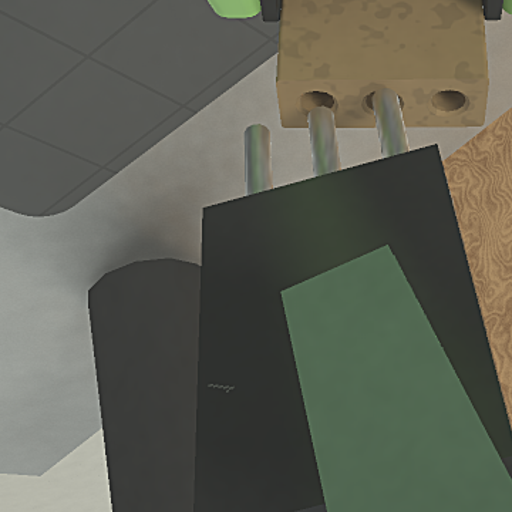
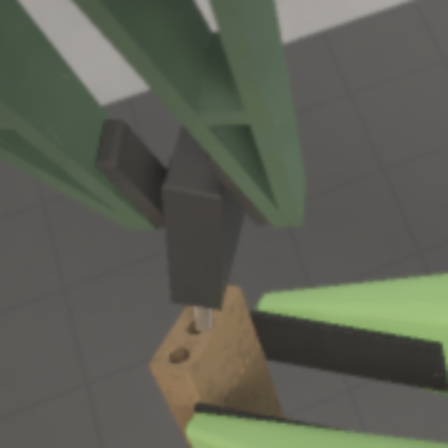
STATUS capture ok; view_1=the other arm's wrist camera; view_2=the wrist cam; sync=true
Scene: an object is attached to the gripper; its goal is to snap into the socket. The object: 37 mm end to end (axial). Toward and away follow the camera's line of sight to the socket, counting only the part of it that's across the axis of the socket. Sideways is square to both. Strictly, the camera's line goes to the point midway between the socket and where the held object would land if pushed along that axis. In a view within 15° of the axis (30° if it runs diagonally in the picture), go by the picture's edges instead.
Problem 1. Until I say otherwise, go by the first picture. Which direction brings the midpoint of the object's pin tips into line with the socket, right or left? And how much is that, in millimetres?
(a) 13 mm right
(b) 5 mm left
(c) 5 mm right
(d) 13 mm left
c
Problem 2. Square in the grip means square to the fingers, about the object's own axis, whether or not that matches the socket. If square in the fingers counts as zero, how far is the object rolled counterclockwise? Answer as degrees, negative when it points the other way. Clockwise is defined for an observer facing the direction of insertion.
-1
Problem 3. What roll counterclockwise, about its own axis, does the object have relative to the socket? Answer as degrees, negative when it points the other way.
13
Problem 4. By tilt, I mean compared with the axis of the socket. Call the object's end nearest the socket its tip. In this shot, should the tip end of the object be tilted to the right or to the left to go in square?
It should be tilted to the right.
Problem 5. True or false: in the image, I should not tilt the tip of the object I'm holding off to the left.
True
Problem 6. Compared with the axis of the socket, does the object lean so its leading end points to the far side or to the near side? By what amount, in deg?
Far side, 18 deg
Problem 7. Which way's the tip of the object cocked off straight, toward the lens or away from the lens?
Away
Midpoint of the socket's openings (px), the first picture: [382, 104]
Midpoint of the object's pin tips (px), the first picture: [320, 117]
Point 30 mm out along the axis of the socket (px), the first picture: [385, 485]
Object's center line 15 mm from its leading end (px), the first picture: [336, 245]
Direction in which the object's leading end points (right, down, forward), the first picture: [-0.12, -0.61, 0.78]
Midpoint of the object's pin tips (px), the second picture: [210, 294]
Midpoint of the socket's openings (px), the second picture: [196, 325]
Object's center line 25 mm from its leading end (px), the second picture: [209, 194]
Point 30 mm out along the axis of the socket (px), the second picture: [128, 163]
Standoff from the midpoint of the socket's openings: 1 mm
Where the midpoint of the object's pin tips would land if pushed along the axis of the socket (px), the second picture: [213, 301]
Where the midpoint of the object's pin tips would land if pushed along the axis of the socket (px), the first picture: [321, 103]
